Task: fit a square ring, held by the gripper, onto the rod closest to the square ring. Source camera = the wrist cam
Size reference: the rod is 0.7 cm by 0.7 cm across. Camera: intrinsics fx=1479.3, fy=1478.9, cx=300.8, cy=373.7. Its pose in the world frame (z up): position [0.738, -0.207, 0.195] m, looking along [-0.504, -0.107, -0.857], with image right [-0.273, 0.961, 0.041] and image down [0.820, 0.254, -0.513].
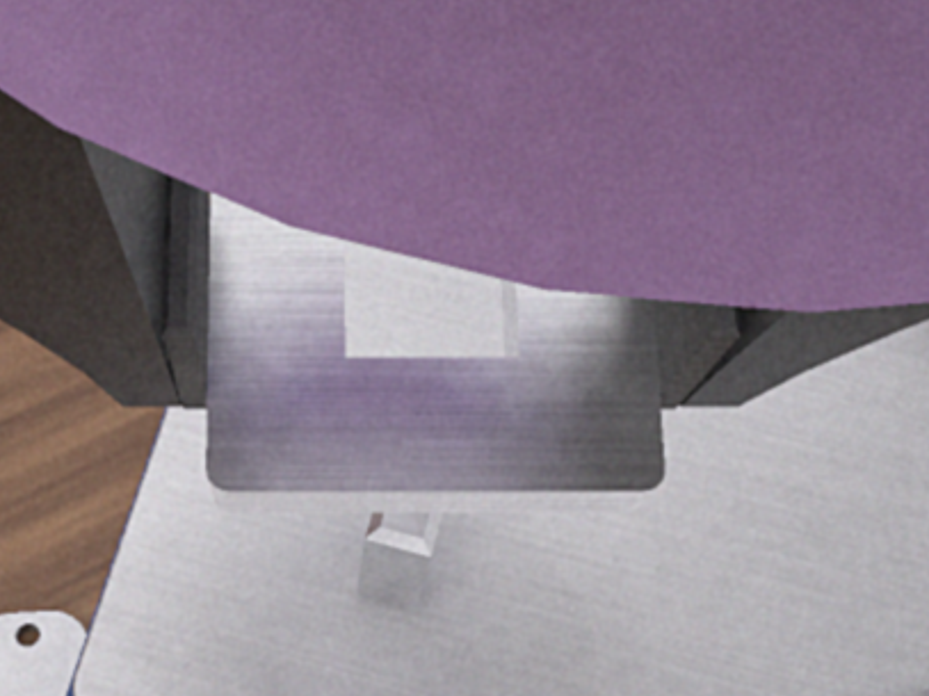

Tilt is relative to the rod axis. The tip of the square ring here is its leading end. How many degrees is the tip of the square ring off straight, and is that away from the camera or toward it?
6°, away from the camera
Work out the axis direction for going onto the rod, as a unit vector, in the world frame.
[-0.14, 0.00, -0.99]
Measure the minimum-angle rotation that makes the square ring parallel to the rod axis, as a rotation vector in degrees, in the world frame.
[1, -6, 0]
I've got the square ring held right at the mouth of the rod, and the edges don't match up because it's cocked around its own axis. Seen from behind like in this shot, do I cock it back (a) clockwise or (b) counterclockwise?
a
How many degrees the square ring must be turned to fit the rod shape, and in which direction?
16° clockwise
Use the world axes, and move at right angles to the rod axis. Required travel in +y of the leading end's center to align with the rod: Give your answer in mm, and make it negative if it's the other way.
3.0
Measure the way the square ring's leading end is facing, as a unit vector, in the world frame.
[-0.24, -0.03, -0.97]
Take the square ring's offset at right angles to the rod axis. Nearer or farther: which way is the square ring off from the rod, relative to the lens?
Farther
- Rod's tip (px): x=407, y=512
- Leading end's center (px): x=422, y=309
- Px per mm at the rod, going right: 9.8
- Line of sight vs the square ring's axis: 20 deg
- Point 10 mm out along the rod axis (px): x=414, y=480
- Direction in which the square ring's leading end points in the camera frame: [0.00, 0.30, 0.95]
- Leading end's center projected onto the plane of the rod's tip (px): x=402, y=419
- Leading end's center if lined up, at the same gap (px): x=428, y=417
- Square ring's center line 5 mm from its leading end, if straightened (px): x=426, y=284
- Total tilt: 6 deg
